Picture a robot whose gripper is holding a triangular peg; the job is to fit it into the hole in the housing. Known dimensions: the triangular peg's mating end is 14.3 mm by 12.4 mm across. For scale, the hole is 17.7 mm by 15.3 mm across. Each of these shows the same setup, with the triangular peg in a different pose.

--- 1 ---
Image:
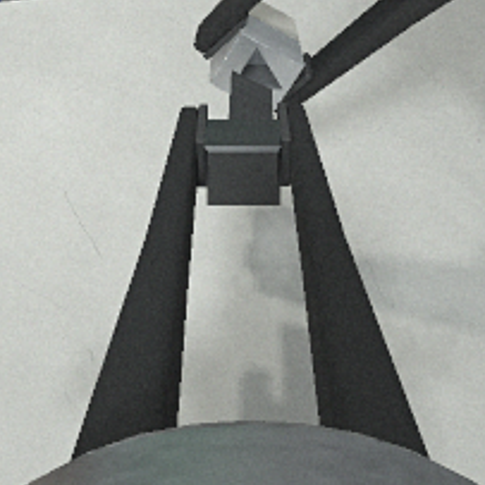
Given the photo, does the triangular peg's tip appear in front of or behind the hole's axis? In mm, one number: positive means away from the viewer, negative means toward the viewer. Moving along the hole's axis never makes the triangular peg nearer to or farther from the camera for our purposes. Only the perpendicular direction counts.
-1

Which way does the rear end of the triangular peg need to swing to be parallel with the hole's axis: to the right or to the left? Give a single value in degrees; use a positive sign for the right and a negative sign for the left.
2

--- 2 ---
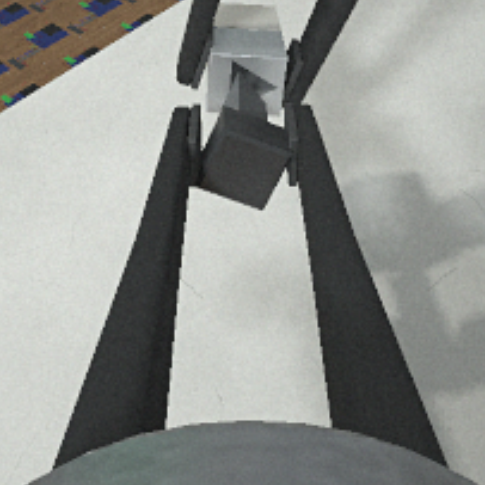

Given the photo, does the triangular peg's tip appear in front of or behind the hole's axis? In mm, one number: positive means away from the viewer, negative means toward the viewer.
1

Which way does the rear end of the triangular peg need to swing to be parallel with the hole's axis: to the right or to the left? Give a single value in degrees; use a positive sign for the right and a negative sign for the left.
2

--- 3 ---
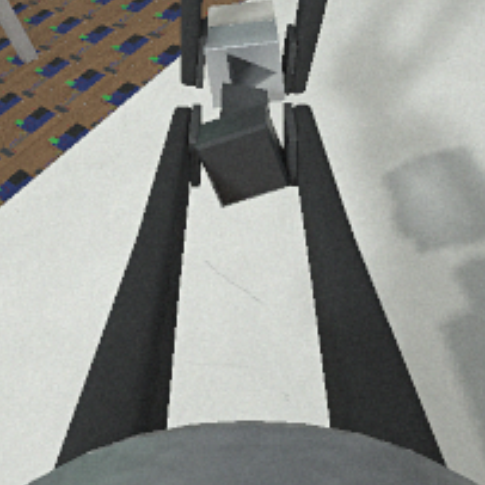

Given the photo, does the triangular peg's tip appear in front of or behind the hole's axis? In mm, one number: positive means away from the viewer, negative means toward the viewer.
3

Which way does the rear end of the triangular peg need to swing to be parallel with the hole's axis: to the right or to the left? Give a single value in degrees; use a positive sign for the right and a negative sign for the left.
0
